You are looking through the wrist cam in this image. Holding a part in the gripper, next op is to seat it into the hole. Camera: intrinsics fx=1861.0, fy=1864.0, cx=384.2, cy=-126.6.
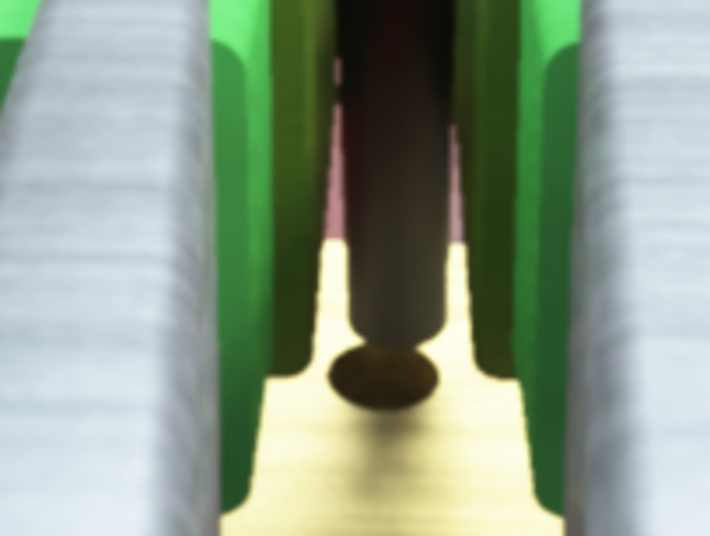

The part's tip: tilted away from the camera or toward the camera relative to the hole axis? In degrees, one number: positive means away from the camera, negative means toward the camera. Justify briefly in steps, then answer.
Tip at (397, 319)
30 mm back along its center line: (396, 65)
If it were straight, that would be at (404, 55)
The difference has a component of 9.9 px toward the camera
At about 10.46 px/mm, that's 9.9 / 10.46 = 0.9 mm
Its upper end leans asin(0.9 / 30) = 2° that way, so its tip points away from the camera
Answer: 2
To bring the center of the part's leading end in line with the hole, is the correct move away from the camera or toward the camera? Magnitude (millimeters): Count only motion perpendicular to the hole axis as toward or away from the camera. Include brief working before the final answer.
Tip at (397, 319), hole at (383, 375)
Gap along the axis ≈ 4.6 mm
Pushed straight in, it lands at (396, 354)
Its miss has a component of 21.4 px away from the camera
Scale that way ≈ 10.48 px/mm
Offset = 21.4 / 10.48 = 2.0 mm
Answer: Toward, 2.0 mm
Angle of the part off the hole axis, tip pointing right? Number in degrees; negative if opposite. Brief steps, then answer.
Tip at (397, 319)
30 mm back along its center line: (396, 65)
If it were straight, that would be at (404, 55)
The difference has a component of 8.3 px left
At about 14.47 px/mm, that's 8.3 / 14.47 = 0.6 mm
Its upper end leans asin(0.6 / 30) = 1° that way, so its tip points right
Answer: 1
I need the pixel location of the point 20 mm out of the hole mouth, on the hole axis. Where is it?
(386, 214)
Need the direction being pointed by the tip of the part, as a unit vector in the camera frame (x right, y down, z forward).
[0.01, 0.74, 0.67]
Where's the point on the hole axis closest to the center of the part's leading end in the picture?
(384, 340)
